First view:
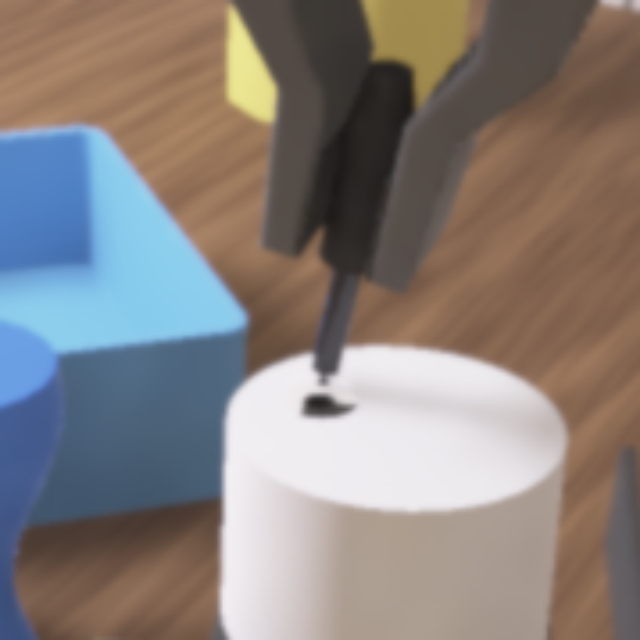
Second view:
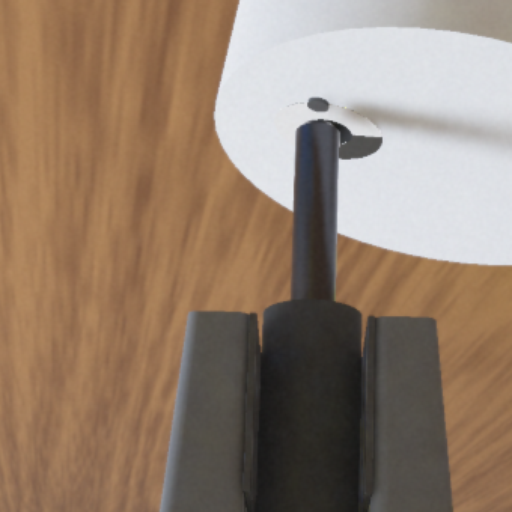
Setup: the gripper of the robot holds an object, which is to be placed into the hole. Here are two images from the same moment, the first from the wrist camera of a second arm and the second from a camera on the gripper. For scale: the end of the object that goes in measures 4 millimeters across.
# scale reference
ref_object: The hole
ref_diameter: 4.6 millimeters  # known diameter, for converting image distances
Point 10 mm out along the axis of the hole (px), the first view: [322, 334]
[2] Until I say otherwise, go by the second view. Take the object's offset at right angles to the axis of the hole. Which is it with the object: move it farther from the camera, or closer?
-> Move it farther from the camera, 4.3 mm.
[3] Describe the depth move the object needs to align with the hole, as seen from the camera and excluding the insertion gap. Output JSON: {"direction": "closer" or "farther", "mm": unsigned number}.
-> {"direction": "farther", "mm": 4.3}
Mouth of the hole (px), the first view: [319, 400]
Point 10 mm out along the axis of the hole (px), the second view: [308, 227]
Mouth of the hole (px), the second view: [328, 131]
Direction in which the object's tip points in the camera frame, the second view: [0.02, -0.97, 0.22]
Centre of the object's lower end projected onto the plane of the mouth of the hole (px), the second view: [321, 106]
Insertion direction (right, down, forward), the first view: [-0.04, 0.92, 0.40]
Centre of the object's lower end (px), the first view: [324, 372]
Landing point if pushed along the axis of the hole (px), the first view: [323, 385]
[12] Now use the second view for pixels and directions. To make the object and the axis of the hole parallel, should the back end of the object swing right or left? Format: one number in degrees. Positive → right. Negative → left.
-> -10
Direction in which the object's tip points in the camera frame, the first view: [-0.18, 0.87, 0.47]
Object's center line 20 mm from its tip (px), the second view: [311, 337]
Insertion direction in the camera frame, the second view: [0.19, -0.95, 0.26]
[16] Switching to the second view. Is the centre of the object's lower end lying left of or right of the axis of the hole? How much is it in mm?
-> 1.1 mm left
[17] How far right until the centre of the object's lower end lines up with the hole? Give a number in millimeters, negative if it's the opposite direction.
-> 1.1
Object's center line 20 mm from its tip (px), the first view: [353, 245]
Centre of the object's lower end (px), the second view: [317, 126]
